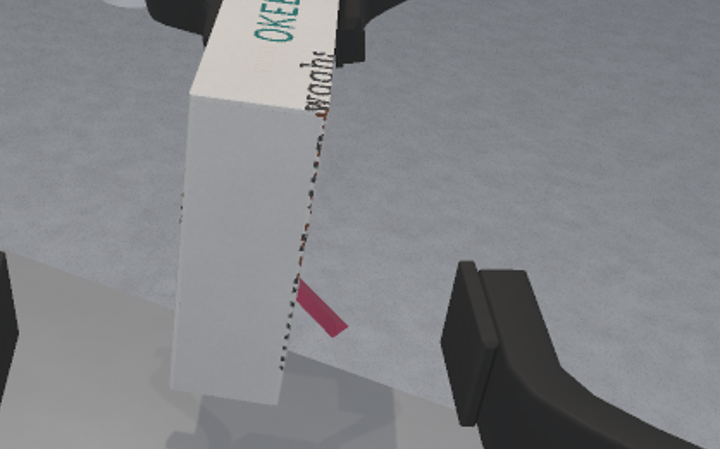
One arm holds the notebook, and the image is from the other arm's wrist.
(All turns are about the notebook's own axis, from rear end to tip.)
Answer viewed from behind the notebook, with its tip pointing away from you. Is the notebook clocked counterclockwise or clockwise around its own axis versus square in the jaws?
Counterclockwise
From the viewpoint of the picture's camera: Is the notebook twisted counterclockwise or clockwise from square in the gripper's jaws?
Clockwise
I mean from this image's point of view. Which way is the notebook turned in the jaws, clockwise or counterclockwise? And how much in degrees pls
Clockwise, 15°
